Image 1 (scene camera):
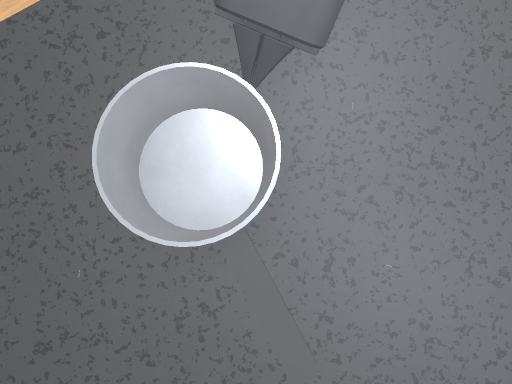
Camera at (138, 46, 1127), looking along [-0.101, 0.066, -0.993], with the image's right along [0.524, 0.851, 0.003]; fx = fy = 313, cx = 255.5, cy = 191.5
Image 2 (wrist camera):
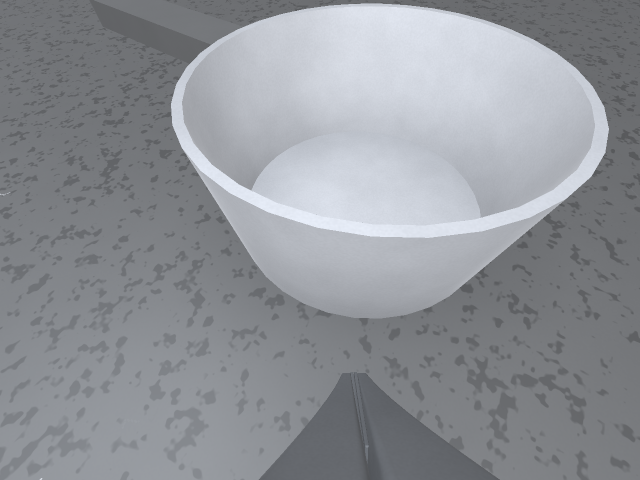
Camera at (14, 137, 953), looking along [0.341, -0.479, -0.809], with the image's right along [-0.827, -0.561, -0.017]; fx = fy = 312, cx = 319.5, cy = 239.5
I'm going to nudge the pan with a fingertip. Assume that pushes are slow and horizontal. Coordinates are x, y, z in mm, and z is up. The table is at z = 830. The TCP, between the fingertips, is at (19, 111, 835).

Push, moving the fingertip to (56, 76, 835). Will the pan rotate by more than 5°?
Yes

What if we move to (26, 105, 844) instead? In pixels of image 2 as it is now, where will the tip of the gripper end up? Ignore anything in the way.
(346, 347)

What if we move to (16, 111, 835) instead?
(360, 388)
